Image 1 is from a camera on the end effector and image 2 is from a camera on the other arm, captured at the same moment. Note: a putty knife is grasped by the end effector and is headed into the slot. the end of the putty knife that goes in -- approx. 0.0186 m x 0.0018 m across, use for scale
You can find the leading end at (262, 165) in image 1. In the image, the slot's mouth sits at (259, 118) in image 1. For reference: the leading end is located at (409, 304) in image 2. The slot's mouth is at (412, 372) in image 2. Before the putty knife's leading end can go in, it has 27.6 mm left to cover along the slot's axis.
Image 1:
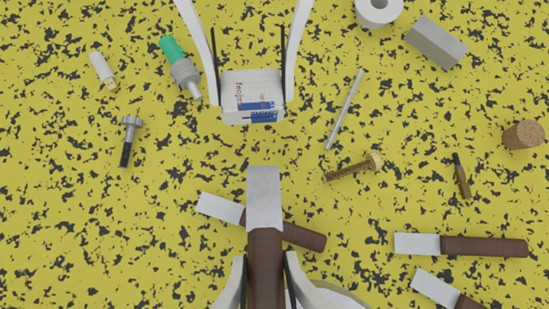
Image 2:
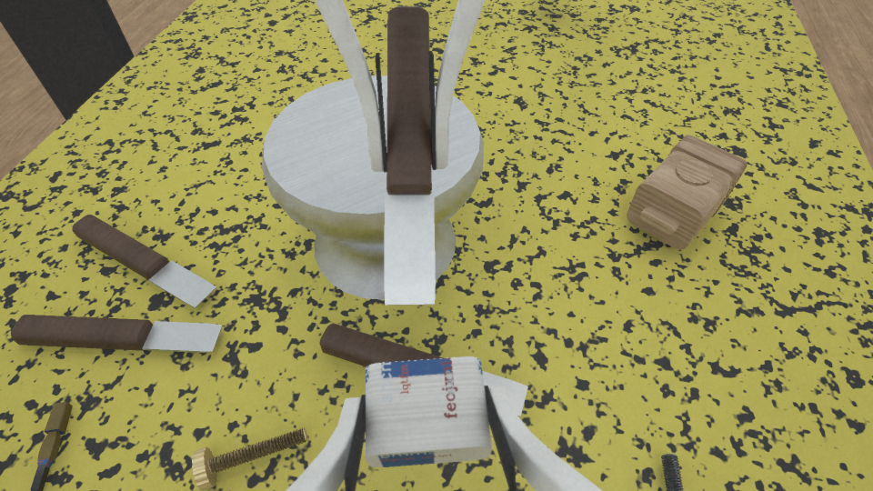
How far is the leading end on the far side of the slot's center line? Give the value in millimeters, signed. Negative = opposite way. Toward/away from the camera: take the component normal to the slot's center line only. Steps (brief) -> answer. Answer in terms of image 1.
Image 1: leading end at (262, 165), slot at (259, 118)
Image 2: leading end at (409, 304), slot at (412, 372)
Let g be the gap along the axis, d the offset away from image 1's camera, and s the offset to the right in image 1
s ≈ -0.2 mm
In image 1 it looks 27.7 mm out along the axis: 0.91 g + 0.42 d = 27.7
In image 2 it looks 23.8 mm out along the axis: 0.94 g - 0.34 d = 23.8
Solving: g = 27.6 mm, d = 6.2 mm
=> 6.2
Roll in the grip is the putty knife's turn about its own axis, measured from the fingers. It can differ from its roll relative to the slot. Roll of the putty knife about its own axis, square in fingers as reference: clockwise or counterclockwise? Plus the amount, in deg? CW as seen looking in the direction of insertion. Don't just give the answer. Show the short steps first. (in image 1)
Across its leading end, its midline runs from (247, 166) to (278, 165)
Square in the fingers, that would run from (247, 166) to (278, 165)
So it's rolled about 0°
=> 0°
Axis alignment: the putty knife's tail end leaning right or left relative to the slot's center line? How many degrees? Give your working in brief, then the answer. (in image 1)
Leading end at (262, 165)
50 mm back along its center line: (264, 248)
If it were straight, that would be at (269, 255)
The difference has a component of 4.2 px left
At about 1.96 px/mm, that's 4.2 / 1.96 = 2.1 mm
Its tail end leans asin(2.1 / 50) = 2° that way, so its leading end points right
=> 2° left
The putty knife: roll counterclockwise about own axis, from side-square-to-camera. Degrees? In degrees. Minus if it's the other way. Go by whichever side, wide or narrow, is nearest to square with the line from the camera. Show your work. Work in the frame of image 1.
Across its leading end, its midline runs from (247, 166) to (278, 165)
Square to the camera, that would run from (247, 166) to (278, 165)
So it's rolled about 0°
=> 0
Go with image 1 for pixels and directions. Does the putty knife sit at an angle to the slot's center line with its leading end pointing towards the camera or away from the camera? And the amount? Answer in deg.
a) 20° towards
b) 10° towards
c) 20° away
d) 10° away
c
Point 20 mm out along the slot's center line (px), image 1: (261, 150)
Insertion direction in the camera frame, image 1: [-0.09, -0.95, 0.31]
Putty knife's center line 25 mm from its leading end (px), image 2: (409, 237)
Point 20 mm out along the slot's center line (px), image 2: (410, 316)
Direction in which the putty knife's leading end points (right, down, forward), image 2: [0.02, 0.97, -0.23]
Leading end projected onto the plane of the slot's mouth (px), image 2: (413, 379)
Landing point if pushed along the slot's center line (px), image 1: (259, 122)
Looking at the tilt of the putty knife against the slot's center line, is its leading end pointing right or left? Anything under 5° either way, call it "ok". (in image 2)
ok
